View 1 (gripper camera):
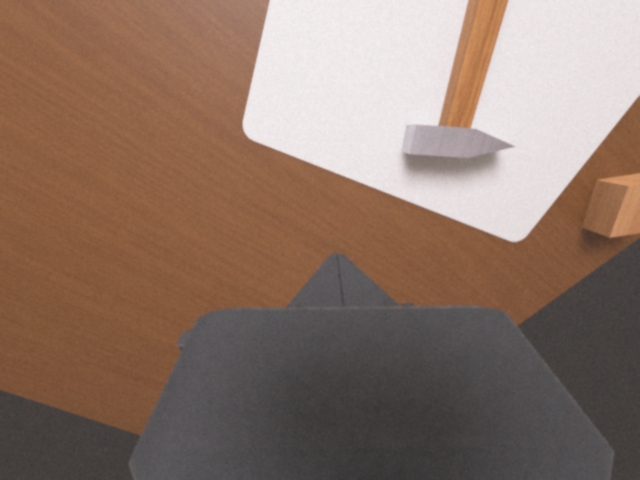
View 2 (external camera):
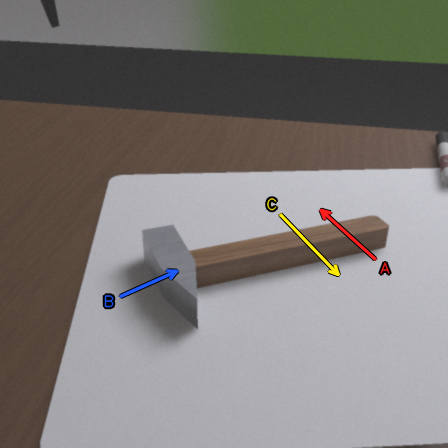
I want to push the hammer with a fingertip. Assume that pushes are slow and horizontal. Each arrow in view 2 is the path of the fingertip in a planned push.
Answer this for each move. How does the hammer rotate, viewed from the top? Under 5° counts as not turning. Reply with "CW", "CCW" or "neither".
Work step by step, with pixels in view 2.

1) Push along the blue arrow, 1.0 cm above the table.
Center of mass: (185, 265)
Path: (121, 296) to (176, 271)
Looking along the push, its line passes 0.2 cm left of the center of mass.
That leaves almost no lever to turn it.
Answer: neither
